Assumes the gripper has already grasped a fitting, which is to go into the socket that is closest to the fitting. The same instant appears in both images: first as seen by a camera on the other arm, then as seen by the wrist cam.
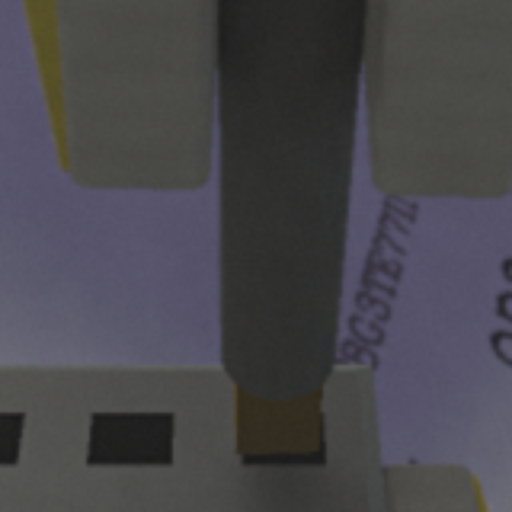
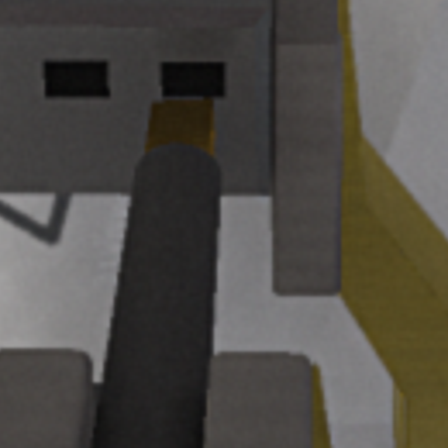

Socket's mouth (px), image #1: [283, 438]
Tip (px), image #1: [275, 429]
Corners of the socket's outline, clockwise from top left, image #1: [241, 412], [323, 412], [326, 465], [240, 465]
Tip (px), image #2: [184, 116]
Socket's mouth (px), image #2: [193, 80]
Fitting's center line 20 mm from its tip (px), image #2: [167, 278]
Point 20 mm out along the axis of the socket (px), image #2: [175, 234]
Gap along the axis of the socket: 3 mm
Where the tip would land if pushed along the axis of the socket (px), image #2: [187, 93]
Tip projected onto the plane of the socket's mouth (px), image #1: [274, 458]
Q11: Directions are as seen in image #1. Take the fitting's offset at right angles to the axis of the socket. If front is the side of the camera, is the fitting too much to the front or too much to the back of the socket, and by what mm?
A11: Too much to the front, 2 mm.
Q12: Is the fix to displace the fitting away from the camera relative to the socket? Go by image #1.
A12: Yes
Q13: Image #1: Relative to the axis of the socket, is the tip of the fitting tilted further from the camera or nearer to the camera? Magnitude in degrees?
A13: Nearer, 0.5 degrees
